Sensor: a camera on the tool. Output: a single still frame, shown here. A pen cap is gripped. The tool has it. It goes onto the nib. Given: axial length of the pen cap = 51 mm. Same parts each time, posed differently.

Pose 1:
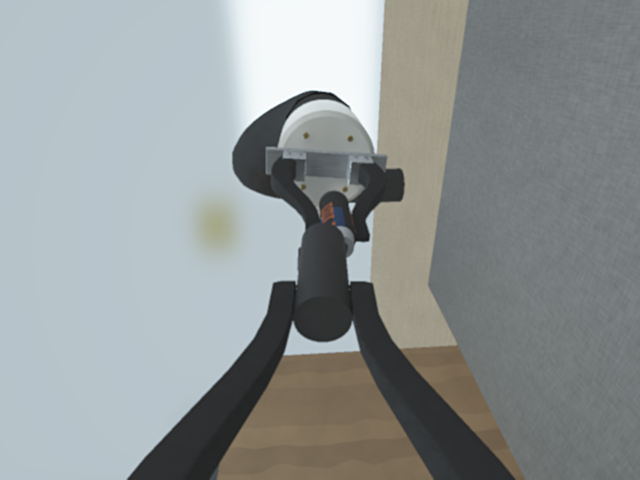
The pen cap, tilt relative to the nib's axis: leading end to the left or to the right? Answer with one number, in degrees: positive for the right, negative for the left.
2

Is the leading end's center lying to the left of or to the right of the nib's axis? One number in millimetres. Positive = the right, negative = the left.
-7.4

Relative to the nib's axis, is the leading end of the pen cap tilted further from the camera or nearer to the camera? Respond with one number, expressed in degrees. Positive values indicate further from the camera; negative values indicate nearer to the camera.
-1
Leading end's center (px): (323, 241)
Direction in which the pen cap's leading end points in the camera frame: [0.00, -0.49, 0.87]

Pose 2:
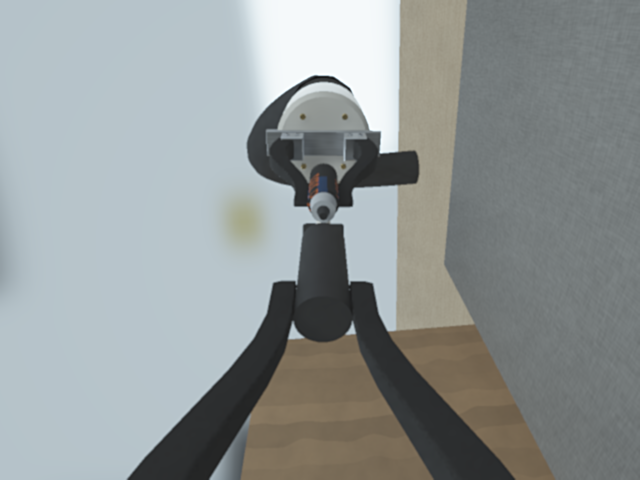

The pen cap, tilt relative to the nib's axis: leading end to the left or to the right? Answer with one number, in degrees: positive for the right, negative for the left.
0

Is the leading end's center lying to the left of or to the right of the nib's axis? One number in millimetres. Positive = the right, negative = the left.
0.0

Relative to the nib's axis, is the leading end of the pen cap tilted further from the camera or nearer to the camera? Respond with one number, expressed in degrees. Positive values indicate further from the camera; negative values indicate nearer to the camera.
0
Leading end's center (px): (323, 241)
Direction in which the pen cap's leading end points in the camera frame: [0.00, -0.49, 0.87]

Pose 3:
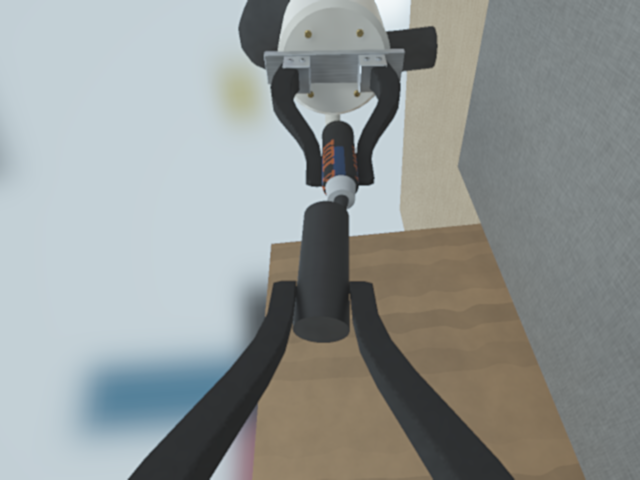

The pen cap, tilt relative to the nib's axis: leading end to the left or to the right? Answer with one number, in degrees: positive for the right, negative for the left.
3

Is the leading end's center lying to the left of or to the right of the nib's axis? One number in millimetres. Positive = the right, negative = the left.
-6.5

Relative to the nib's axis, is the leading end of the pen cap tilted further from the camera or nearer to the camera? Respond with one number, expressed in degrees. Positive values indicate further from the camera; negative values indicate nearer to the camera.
-3
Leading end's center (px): (326, 216)
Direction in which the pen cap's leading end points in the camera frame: [0.04, -0.77, 0.63]
